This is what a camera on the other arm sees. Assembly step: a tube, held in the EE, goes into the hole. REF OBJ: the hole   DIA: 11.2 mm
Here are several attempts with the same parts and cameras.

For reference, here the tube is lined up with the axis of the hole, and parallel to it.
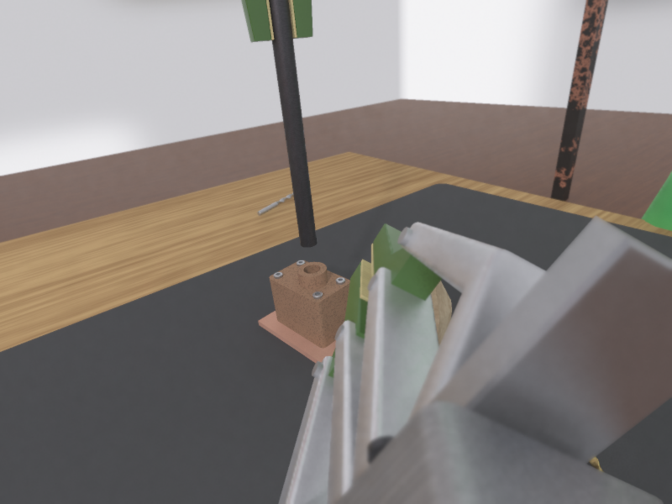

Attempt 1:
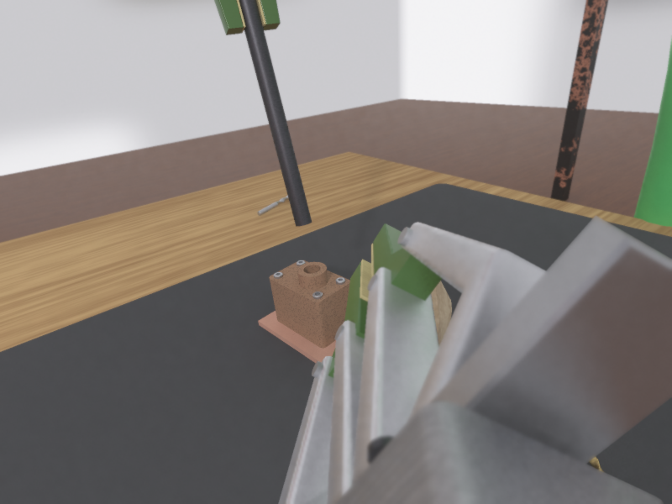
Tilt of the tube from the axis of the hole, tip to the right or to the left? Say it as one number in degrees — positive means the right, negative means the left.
7

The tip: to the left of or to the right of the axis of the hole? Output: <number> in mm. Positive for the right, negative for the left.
-1.4
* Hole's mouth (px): (312, 269)
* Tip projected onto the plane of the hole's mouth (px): (309, 264)
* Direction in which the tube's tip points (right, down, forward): [0.23, 0.94, 0.25]
